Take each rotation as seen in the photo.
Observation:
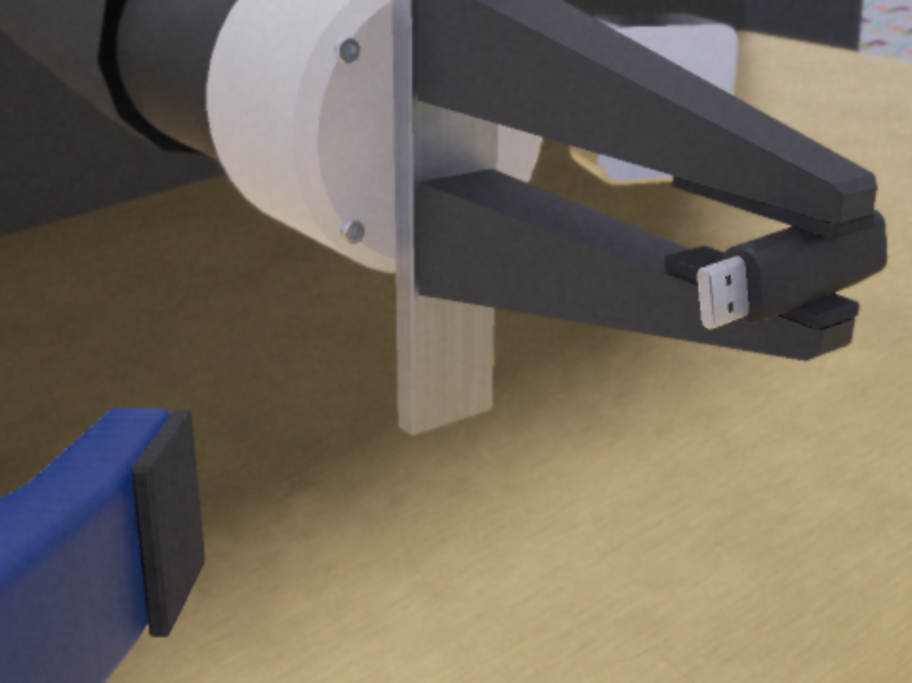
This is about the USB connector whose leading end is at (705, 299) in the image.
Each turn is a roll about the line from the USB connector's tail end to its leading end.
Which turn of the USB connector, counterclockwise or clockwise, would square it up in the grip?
Clockwise
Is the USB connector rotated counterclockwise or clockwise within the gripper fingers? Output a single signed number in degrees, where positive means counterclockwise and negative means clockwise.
12
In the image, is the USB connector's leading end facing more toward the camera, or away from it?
Toward
